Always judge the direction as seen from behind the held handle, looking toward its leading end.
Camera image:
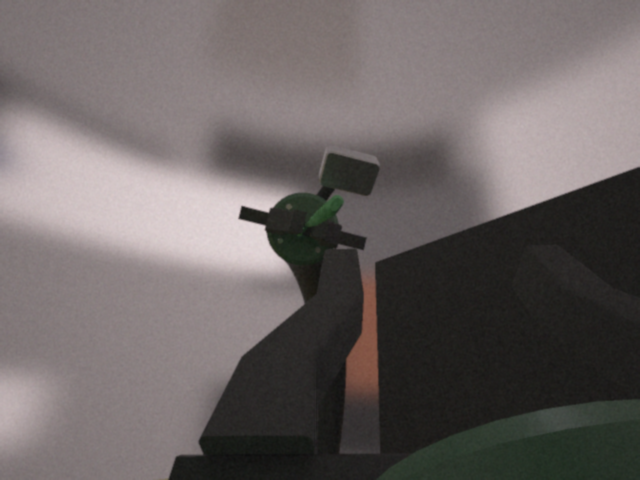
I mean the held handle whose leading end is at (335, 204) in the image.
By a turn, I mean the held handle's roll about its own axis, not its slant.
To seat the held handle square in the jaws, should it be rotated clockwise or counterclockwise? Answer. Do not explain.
Clockwise

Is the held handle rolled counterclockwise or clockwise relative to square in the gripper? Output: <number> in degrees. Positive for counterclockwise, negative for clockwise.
23
